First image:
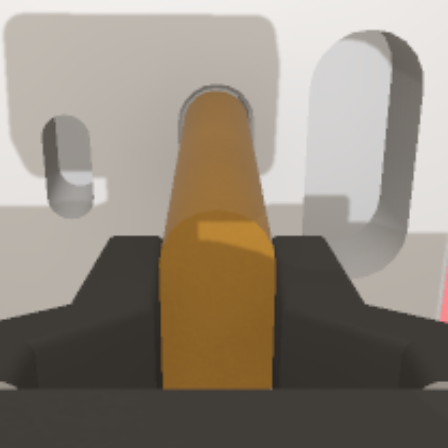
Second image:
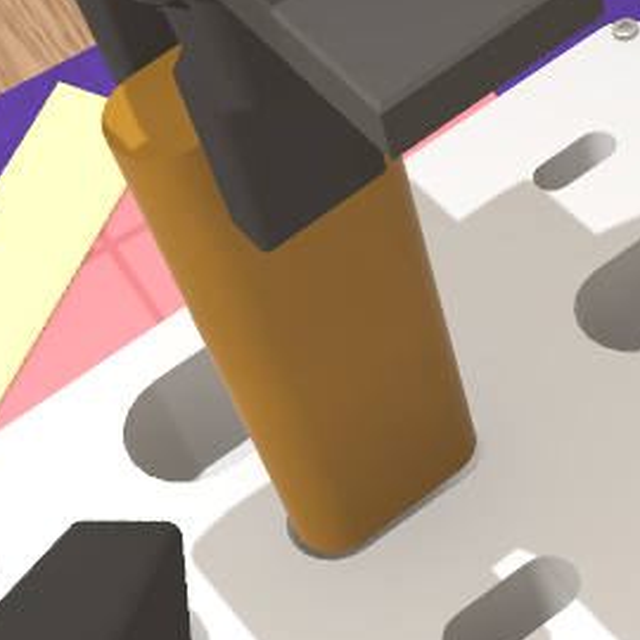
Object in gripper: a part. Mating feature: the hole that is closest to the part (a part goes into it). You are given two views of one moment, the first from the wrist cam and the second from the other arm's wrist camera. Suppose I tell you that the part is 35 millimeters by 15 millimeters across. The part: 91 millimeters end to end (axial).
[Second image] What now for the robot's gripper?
Swing the part's back end 4° away from the camera, pivoting on its tip. Then guide it straight in.

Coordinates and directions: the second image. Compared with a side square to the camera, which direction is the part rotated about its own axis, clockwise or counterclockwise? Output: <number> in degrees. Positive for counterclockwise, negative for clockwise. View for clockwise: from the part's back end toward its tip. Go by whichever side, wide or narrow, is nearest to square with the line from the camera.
19
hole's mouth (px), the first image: [216, 165]
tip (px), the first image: [216, 166]
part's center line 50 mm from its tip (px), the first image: [216, 236]
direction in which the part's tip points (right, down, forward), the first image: [0.00, -0.42, 0.91]
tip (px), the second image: [385, 478]
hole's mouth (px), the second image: [386, 481]
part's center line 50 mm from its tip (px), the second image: [314, 286]
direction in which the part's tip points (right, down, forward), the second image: [0.14, 0.42, 0.90]
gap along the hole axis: 0.9 mm
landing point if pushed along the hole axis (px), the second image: [386, 481]
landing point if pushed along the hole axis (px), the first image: [215, 165]
